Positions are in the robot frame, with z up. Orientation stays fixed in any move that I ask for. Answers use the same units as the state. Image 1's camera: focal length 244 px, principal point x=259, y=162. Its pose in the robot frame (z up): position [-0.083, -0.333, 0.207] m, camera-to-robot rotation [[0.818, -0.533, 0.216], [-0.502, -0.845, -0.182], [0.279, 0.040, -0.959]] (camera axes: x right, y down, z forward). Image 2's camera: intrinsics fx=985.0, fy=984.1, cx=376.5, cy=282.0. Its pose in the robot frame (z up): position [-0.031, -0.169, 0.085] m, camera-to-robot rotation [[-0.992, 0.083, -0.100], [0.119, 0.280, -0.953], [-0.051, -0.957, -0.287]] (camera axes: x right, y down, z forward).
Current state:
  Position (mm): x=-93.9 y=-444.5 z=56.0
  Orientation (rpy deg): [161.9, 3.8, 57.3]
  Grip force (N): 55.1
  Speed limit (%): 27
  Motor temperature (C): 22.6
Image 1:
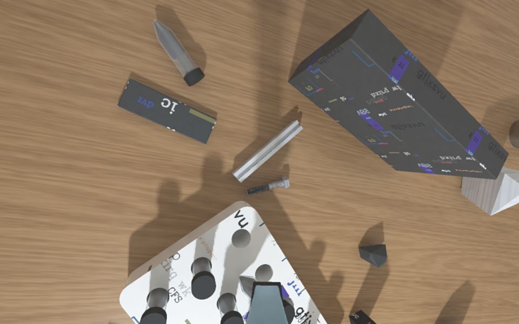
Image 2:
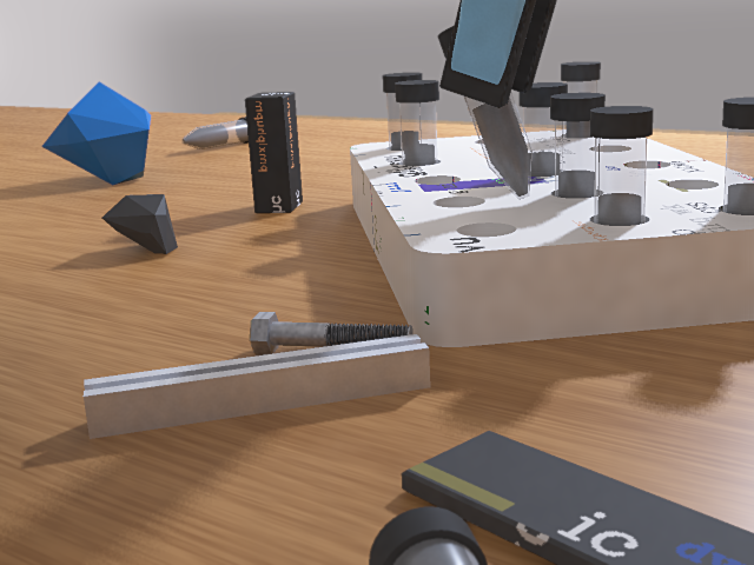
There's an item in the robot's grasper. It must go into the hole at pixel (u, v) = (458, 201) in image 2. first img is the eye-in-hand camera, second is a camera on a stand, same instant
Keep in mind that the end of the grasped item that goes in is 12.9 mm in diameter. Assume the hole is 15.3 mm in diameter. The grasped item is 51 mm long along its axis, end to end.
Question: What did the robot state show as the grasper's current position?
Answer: x=-93.9 y=-444.5 z=56.0

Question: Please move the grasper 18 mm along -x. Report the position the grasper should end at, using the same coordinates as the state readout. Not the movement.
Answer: x=-111.9 y=-444.5 z=56.0
